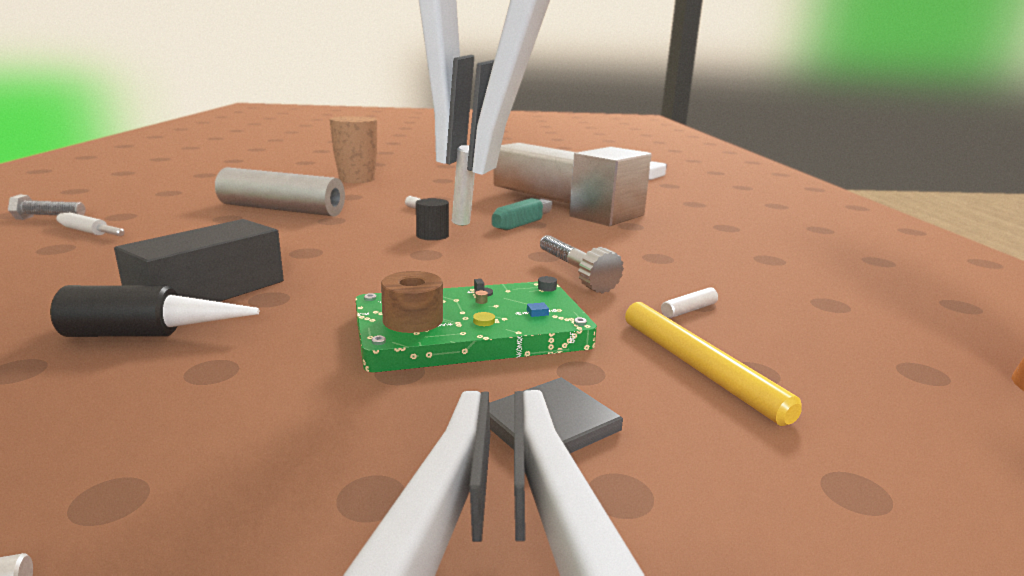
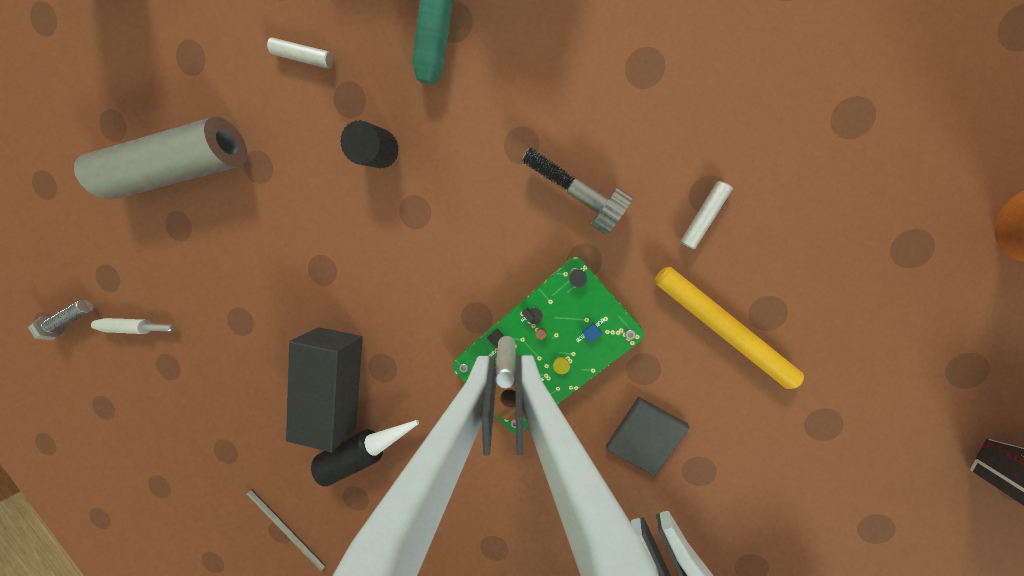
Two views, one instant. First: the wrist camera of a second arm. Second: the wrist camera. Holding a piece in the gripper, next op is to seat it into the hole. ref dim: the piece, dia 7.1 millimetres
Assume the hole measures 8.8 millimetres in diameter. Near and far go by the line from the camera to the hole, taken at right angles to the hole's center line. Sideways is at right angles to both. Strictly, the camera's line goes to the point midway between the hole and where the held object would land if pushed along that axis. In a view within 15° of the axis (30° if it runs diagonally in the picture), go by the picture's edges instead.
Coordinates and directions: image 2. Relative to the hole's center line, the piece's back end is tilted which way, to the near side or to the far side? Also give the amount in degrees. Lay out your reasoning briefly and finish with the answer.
If it were straight, the piece would be seen about 21° from end-on
It's seen about 24° from end-on
Its back end leans 24 - 21 = 3° to the far side, so its leading end points to the near side
Answer: Far side, 3°
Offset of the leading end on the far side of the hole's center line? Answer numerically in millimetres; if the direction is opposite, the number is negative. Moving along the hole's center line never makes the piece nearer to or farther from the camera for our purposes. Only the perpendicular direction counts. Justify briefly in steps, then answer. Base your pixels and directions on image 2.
Image 2: leading end at (506, 343), hole at (509, 398)
Image 1: leading end at (460, 222), hole at (412, 281)
Let g be the gap along the axis, d the offset away from image 2's camera, and s the offset to the right in image 2
s ≈ -9.8 mm
In image 2 it looks -19.9 mm out along the axis: 0.47 g + 0.88 d + 0.05 s = -19.9
In image 1 it looks 21.9 mm out along the axis: 0.93 g - 0.2 d - 0.3 s = 21.9
Solving: g = 14.0 mm, d = -29.6 mm
Answer: -29.6
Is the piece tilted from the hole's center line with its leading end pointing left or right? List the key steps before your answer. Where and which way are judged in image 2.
Leading end at (506, 343)
20 mm back along its center line: (505, 366)
If it were straight, that would be at (497, 362)
The difference has a component of 9.3 px right
At about 2.82 px/mm, that's 9.3 / 2.82 = 3.3 mm
Its back end leans asin(3.3 / 20) = 9° that way, so its leading end points left
Answer: Left
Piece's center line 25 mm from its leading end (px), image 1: (466, 159)
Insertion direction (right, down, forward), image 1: [-0.04, 0.93, 0.37]
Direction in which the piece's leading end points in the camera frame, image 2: [0.01, -0.28, 0.96]
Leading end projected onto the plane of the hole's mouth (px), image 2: (512, 333)
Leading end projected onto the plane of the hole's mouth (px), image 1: (460, 257)
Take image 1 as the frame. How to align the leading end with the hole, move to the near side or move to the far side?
Near side
